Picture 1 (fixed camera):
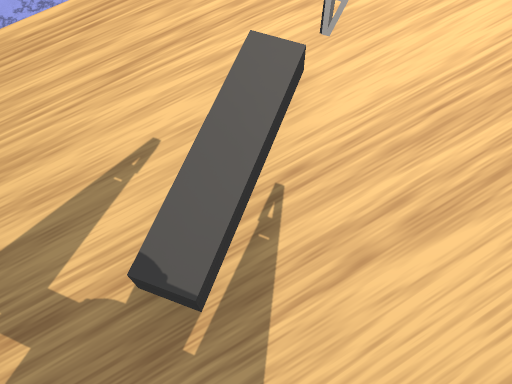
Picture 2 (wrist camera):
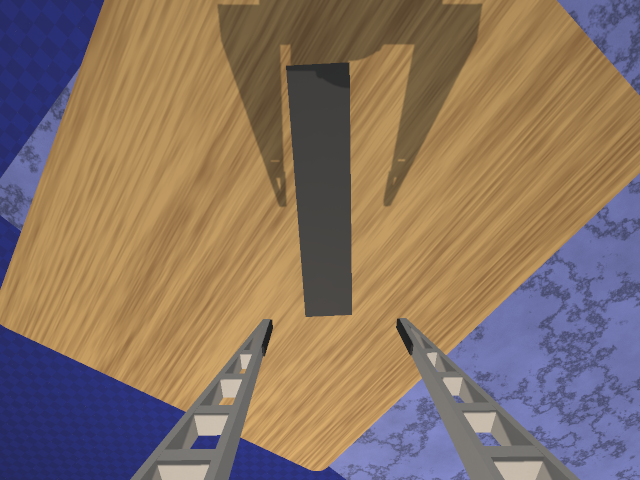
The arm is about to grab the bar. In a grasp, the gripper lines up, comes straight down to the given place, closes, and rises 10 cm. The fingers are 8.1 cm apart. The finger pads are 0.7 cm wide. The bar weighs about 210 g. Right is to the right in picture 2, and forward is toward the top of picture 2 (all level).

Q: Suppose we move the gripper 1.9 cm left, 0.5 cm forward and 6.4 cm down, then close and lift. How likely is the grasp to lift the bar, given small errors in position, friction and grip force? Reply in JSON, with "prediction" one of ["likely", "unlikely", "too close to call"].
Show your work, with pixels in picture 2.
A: Open fingertips: (265, 274) and (353, 273)
Their height above the table: 1.6 cm
Way in: clear.
The fingers overlap it by 1.2 cm from their tips.
Width at the pads: 4.2 cm
Once gripped, the pads press on it head-on.
Weight: about 210 g
Center of mass: (323, 206), 6.1 cm horizontally from the middle of where it's gripped
The pads can hold that.
Answer: {"prediction": "likely"}
